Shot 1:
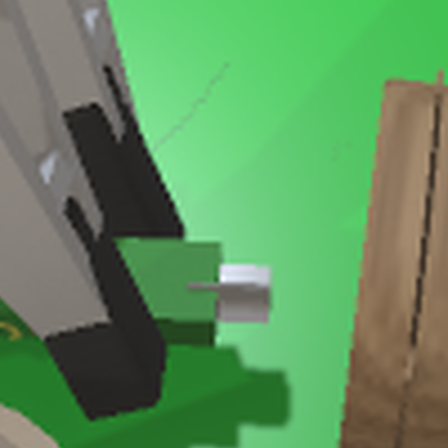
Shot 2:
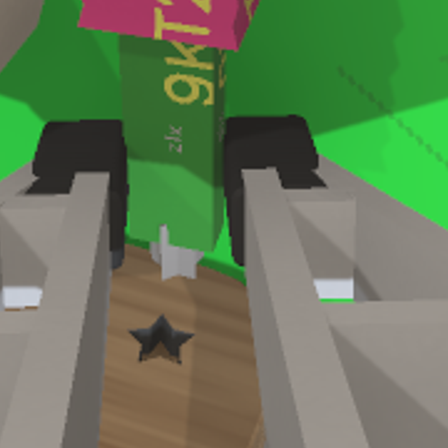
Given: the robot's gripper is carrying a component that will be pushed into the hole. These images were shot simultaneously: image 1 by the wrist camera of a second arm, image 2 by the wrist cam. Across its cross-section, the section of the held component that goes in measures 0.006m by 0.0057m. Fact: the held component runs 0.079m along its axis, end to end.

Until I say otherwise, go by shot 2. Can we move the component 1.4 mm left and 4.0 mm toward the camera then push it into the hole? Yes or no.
No. Swing the component's back end 4° right, pivoting on its tip. Roll it 4° clockwise, as seen from its back end. Then make that move, and slide it straight in.
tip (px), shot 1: (270, 297)
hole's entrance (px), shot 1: (358, 288)
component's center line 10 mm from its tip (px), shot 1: (170, 292)
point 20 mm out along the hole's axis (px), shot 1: (156, 263)
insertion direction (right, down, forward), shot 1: [0.99, 0.13, -0.03]
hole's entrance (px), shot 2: (160, 340)
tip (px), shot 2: (177, 264)
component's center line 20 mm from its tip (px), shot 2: (174, 125)
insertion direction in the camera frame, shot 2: [-0.05, 0.74, 0.67]
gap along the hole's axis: 8.7 mm
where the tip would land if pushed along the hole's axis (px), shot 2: (174, 315)
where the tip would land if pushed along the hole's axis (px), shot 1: (356, 308)
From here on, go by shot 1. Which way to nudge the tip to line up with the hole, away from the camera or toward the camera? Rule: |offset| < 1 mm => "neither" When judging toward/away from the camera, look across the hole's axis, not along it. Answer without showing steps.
toward
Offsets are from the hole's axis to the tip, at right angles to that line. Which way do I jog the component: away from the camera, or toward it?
toward
